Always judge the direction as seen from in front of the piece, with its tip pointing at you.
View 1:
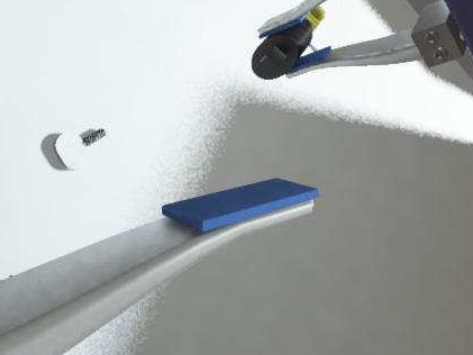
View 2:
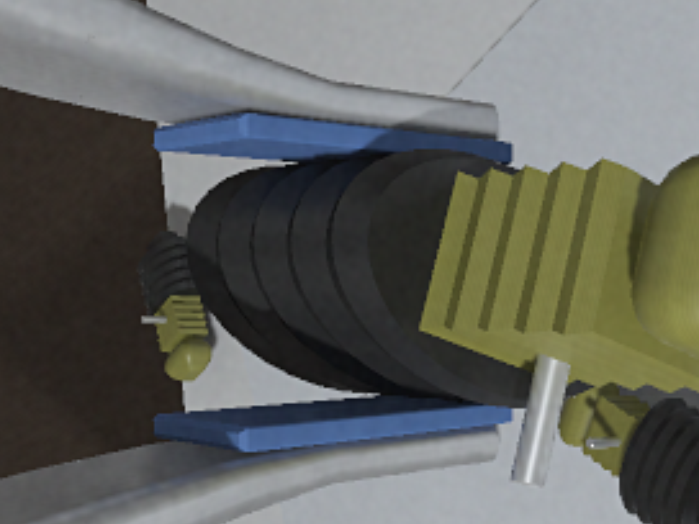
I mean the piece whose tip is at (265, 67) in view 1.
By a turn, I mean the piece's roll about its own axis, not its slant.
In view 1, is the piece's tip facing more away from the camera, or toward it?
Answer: toward

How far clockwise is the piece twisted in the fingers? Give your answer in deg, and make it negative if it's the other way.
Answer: -18

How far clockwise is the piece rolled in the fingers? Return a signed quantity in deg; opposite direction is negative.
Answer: -18

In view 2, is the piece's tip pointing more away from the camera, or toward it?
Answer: away
